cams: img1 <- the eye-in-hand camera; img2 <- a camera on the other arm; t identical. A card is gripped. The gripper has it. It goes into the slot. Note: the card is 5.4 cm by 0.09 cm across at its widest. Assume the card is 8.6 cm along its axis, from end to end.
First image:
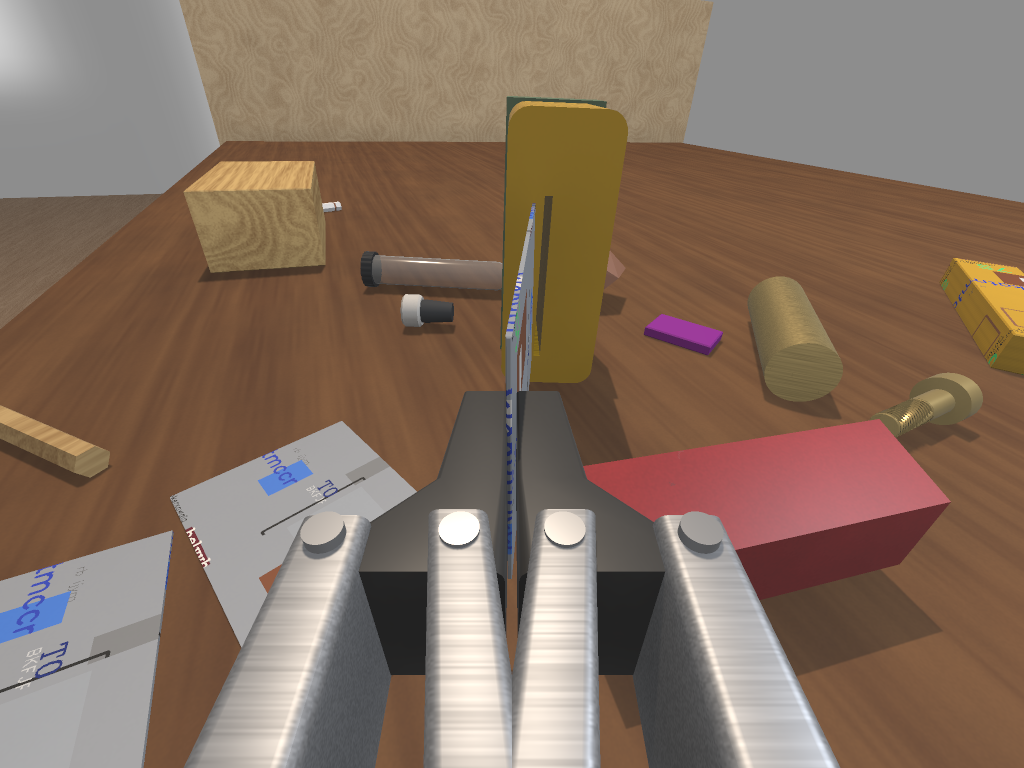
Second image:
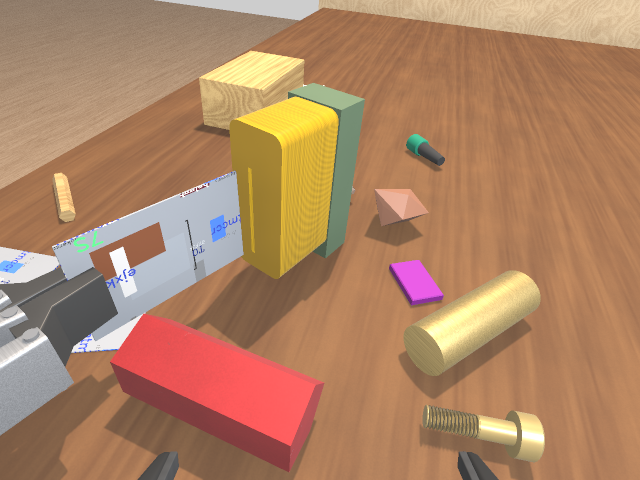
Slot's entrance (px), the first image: (542, 284)
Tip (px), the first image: (531, 290)
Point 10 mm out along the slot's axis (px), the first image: (543, 295)
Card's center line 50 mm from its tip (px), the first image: (522, 370)
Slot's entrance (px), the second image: (251, 213)
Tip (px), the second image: (239, 215)
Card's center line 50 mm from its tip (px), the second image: (155, 258)
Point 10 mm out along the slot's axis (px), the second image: (238, 221)
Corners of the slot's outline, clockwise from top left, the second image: (248, 167), (251, 168), (254, 252), (251, 251)
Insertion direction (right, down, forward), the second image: [0.60, -0.47, 0.65]
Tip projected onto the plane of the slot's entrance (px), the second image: (246, 211)
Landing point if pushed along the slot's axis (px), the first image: (531, 284)
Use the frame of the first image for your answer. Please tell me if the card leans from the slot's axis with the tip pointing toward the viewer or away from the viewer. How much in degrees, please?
Away, 1.1°
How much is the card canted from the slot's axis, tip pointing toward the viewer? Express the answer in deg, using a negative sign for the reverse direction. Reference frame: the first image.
-1.1
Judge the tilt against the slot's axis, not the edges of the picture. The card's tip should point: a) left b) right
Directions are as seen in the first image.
a
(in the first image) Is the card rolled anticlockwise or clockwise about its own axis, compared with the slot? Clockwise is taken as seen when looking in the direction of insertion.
Anticlockwise
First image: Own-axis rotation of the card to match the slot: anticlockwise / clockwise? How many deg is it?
Clockwise, 2.1°
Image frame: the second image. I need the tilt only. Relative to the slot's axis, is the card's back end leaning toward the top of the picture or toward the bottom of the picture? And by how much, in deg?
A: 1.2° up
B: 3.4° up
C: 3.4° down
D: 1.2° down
B
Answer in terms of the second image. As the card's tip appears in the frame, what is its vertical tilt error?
Tip tilted down
